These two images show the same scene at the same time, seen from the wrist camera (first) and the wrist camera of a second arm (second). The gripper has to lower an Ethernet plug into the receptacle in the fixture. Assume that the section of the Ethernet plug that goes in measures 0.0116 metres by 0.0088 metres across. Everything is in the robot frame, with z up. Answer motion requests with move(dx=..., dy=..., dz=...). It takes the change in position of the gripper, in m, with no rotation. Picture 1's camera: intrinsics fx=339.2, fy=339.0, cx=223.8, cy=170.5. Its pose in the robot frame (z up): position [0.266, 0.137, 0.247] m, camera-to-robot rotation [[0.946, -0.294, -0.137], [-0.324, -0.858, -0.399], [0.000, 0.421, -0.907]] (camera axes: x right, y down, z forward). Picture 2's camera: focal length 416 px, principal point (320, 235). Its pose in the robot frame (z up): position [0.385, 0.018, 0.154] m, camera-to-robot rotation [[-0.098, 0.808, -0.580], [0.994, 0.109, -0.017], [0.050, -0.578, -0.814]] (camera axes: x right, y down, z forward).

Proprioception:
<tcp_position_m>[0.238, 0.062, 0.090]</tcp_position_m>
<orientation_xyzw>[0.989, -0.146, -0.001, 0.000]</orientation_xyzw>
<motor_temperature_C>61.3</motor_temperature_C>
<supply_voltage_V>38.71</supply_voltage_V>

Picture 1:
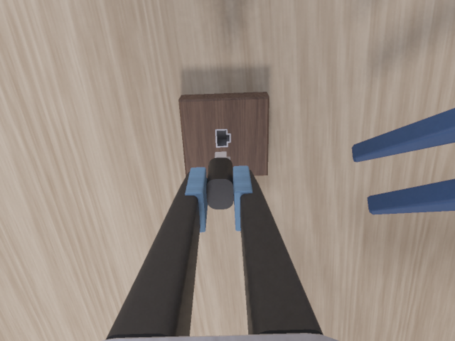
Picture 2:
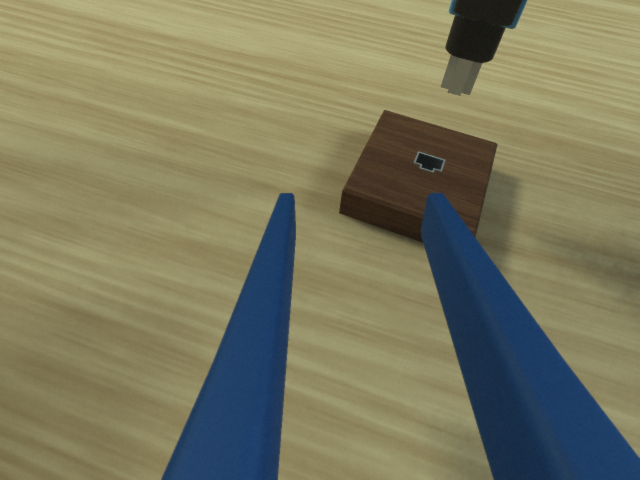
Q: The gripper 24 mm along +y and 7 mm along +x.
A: move(dx=0.007, dy=0.024, dz=0.000)

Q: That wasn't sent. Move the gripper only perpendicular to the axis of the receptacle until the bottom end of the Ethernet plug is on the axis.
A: move(dx=0.000, dy=0.000, dz=0.000)
